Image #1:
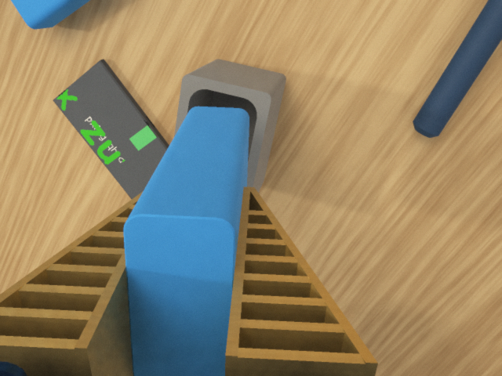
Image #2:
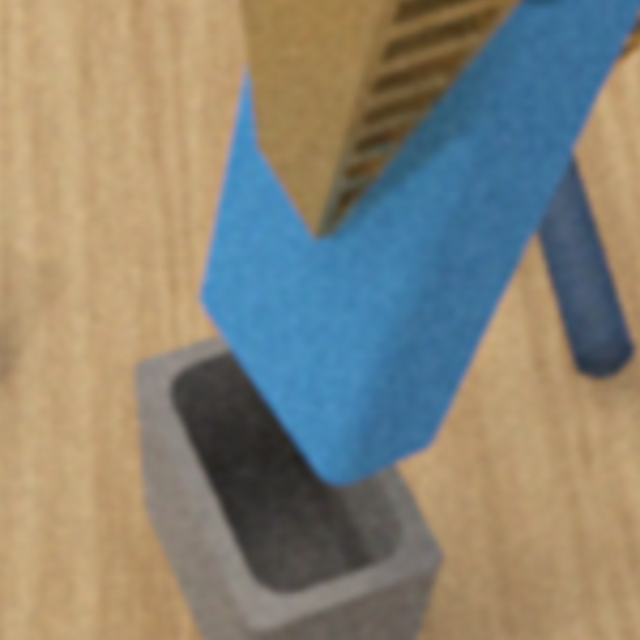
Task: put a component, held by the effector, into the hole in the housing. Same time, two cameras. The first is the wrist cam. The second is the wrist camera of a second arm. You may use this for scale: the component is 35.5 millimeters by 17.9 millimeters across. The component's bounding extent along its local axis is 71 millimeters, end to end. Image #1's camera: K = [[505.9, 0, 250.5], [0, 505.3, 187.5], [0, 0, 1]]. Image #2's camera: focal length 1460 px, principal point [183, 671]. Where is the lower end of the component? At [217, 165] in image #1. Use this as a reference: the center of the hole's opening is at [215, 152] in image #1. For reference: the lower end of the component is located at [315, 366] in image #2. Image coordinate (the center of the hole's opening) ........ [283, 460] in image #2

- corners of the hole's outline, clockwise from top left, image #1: [191, 85], [260, 101], [237, 214], [174, 198]
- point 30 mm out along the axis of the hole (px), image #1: [188, 184]
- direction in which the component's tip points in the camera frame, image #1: [0.03, -0.39, 0.92]
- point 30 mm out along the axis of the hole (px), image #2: [295, 331]
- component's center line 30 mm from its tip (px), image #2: [369, 200]
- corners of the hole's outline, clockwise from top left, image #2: [158, 374], [301, 326], [416, 550], [264, 605]
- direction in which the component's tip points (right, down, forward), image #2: [-0.13, 0.45, 0.89]
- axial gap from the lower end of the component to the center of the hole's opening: 16.8 mm
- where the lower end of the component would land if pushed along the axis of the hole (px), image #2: [307, 435]
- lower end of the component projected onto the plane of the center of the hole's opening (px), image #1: [230, 149]
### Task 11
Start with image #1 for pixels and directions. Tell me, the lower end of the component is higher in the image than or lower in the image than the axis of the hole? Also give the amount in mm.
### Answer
higher, 1.5 mm
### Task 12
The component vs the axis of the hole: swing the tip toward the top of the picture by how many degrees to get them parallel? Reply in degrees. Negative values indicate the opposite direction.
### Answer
-1
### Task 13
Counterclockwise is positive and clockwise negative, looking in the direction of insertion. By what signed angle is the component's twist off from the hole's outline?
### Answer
+9°
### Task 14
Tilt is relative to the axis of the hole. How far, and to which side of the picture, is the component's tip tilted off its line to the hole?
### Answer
9° to the left
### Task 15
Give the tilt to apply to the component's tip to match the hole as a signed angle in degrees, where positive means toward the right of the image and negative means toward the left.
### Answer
+9°
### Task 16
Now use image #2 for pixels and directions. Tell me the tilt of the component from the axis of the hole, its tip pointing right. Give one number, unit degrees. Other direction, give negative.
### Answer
-8
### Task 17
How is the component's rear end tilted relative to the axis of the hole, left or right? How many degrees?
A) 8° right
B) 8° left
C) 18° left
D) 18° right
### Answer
A
